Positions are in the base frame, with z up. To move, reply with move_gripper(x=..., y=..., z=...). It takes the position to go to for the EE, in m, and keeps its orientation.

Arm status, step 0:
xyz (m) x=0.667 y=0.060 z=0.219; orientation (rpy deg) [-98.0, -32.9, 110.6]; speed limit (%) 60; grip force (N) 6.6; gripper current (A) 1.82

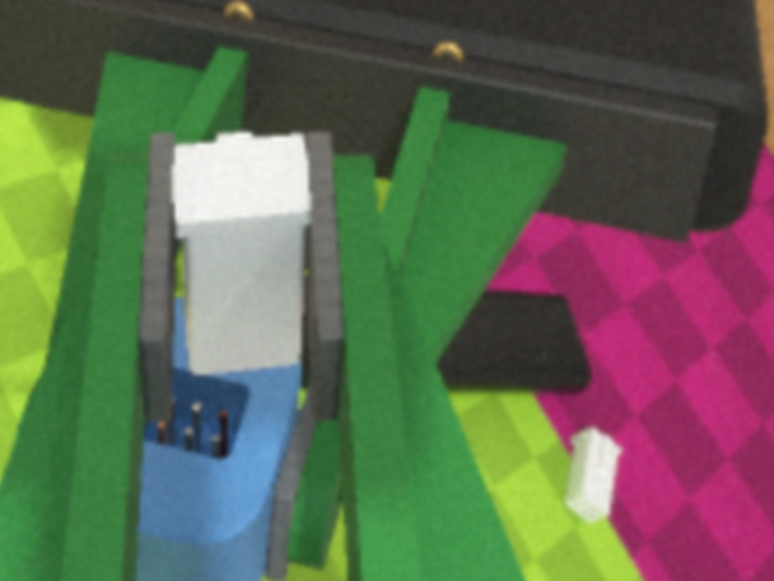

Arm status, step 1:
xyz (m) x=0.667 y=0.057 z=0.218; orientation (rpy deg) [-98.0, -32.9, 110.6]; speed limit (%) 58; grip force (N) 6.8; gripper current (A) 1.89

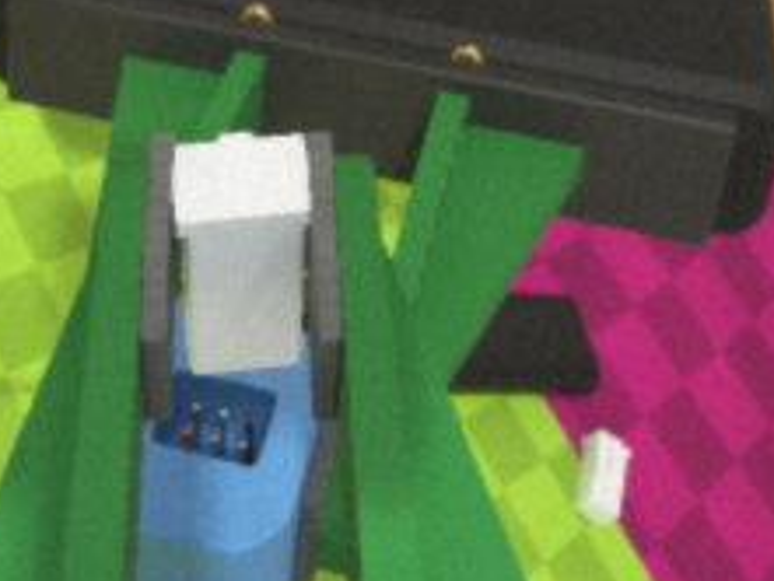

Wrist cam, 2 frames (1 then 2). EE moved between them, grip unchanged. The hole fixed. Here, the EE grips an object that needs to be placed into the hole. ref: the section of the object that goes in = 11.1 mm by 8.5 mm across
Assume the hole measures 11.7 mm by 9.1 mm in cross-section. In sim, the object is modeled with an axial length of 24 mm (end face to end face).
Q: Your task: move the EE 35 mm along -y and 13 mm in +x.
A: move_gripper(x=0.680, y=0.022, z=0.218)
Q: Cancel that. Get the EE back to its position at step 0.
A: move_gripper(x=0.667, y=0.060, z=0.219)
